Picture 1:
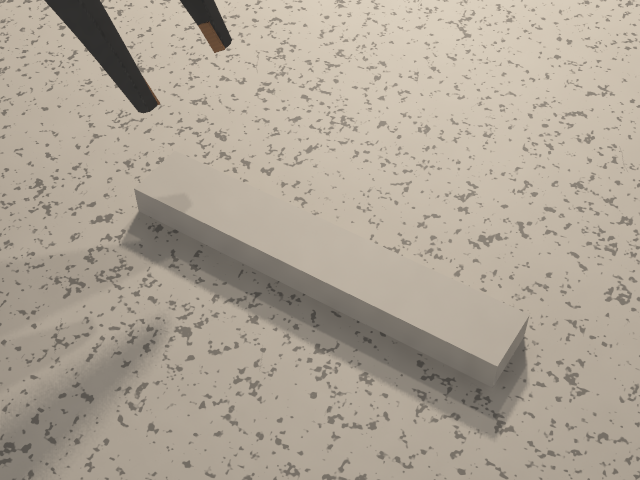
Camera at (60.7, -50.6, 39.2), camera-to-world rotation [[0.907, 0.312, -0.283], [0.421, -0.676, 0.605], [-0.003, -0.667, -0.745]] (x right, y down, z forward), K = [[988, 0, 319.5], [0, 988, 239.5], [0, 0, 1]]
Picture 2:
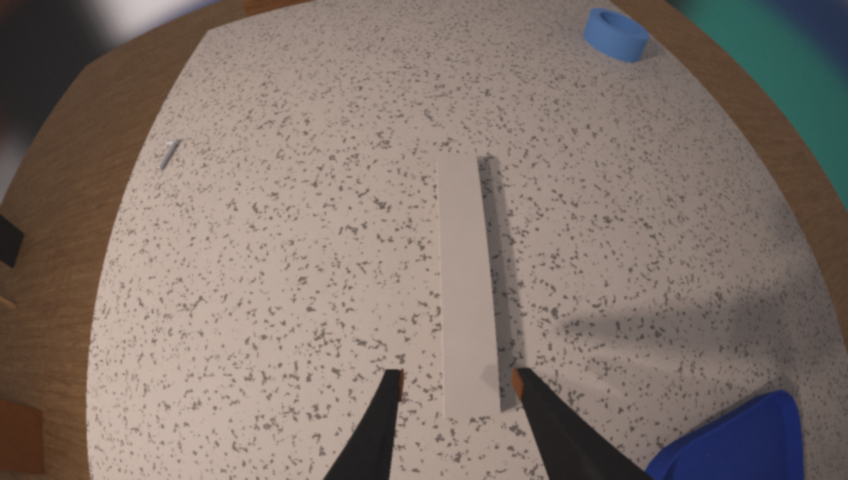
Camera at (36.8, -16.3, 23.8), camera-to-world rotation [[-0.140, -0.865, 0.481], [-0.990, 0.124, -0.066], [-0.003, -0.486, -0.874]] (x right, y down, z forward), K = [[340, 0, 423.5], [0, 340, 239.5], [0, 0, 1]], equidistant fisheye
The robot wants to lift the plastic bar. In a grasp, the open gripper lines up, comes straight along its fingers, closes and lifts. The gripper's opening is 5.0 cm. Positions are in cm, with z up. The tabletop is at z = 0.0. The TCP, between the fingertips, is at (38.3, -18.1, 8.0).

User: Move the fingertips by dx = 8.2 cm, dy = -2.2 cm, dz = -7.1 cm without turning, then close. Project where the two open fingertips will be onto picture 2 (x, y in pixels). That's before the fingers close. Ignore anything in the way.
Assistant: (426, 271) and (493, 271)

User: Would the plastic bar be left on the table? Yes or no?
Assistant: No

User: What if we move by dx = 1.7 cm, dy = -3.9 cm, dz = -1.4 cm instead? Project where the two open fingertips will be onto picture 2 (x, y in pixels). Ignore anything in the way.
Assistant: (477, 336) and (566, 332)

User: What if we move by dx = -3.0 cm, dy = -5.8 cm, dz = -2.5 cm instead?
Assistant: (524, 416) and (607, 405)

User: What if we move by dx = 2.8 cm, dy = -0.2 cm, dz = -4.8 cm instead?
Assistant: (406, 338) and (487, 338)

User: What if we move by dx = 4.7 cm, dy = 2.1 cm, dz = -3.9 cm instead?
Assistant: (364, 310) and (446, 311)

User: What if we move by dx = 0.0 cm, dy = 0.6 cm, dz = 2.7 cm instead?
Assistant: (383, 370) and (513, 370)

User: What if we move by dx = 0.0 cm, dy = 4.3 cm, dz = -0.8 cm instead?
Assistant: (317, 385) and (419, 392)

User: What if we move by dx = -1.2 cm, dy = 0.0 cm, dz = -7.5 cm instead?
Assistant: (413, 405) and (488, 404)
